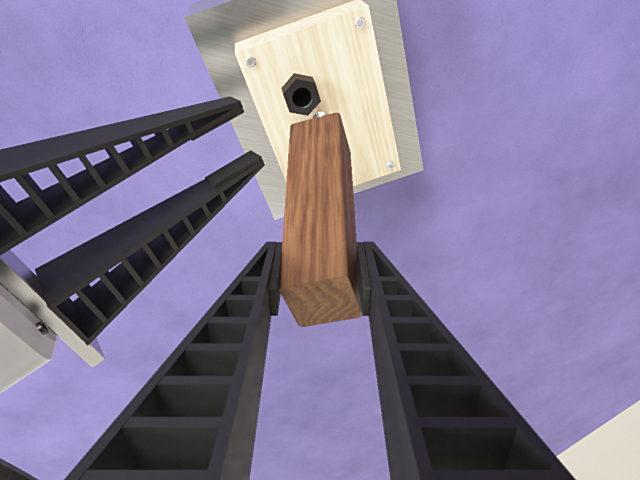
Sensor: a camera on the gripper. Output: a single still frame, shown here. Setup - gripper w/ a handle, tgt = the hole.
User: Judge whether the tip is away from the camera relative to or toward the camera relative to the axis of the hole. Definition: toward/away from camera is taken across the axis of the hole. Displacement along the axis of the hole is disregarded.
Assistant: away
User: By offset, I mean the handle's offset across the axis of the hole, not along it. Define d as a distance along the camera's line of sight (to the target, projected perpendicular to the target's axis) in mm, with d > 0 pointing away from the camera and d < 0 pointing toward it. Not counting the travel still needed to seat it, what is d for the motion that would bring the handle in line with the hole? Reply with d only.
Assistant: -2.6
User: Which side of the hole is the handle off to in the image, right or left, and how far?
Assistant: Right, 4.5 mm
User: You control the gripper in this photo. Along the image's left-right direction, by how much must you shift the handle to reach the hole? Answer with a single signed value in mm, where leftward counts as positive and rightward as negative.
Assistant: +4.5 mm
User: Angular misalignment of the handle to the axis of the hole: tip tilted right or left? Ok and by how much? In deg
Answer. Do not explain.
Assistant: 11° right
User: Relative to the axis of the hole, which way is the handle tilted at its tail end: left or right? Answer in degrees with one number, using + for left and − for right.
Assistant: 11
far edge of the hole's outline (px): [305, 106]
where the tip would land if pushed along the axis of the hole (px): [312, 99]
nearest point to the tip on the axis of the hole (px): [309, 118]
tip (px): [321, 119]
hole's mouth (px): [302, 97]
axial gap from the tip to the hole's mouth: 25.6 mm
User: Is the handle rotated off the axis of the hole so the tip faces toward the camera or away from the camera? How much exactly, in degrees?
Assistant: 4° toward
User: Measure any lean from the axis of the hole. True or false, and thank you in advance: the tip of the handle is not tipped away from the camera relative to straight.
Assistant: True
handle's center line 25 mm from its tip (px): [321, 151]
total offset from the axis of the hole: 5.2 mm
